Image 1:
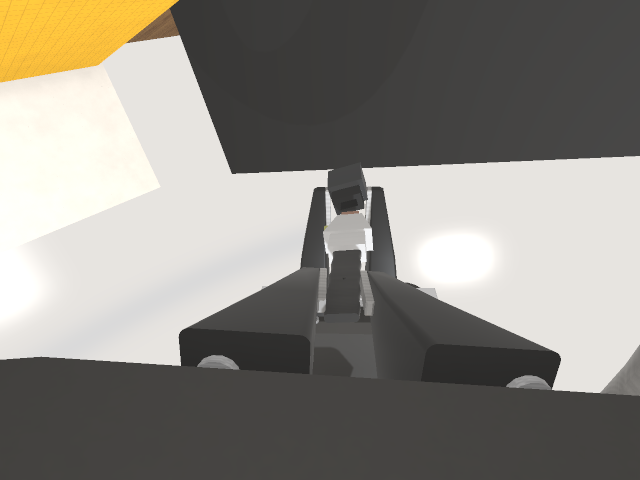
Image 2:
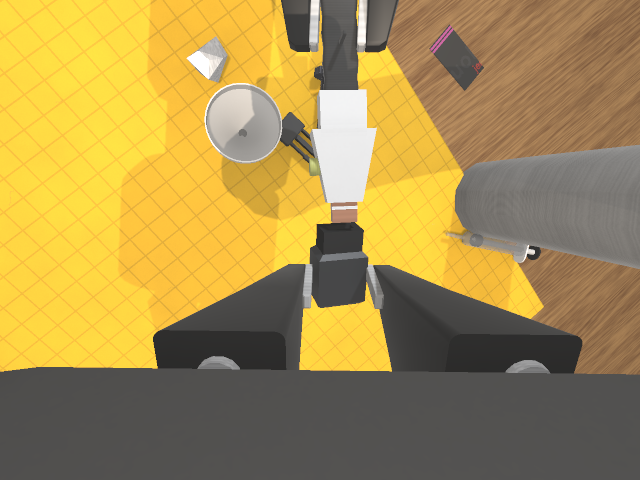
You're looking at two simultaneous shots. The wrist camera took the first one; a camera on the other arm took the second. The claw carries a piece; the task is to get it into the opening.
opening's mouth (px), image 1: [348, 204]
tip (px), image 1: [350, 214]
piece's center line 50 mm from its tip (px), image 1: [344, 281]
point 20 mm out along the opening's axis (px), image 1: [349, 234]
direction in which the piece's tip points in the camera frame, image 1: [0.11, -0.47, 0.87]
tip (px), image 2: [344, 222]
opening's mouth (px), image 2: [339, 227]
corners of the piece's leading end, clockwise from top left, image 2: [331, 222], [355, 221], [357, 221], [332, 223]
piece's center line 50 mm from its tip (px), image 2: [339, 25]
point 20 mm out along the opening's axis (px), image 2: [343, 156]
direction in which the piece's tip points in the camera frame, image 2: [0.04, 0.98, 0.18]
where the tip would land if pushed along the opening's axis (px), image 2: [343, 230]
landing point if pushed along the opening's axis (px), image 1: [350, 210]

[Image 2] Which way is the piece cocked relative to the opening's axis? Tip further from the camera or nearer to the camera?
nearer

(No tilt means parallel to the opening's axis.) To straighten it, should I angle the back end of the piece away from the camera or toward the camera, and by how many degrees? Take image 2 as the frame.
Toward the camera, 12 degrees

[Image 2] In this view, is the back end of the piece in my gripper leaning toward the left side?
Yes

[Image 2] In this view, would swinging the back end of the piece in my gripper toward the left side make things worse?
Yes

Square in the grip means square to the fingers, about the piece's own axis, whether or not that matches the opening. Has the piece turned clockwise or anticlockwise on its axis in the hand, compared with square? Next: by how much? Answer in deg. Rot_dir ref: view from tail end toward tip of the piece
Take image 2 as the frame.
anticlockwise, 10°

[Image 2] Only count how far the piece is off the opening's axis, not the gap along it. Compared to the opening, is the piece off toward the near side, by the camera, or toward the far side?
Toward the near side, 3.1 mm.

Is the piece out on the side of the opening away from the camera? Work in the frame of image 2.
No

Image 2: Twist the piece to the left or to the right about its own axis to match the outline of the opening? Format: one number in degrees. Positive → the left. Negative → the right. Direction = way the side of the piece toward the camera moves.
-10

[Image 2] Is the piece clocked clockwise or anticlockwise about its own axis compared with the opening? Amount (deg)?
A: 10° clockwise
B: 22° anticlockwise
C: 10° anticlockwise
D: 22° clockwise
A
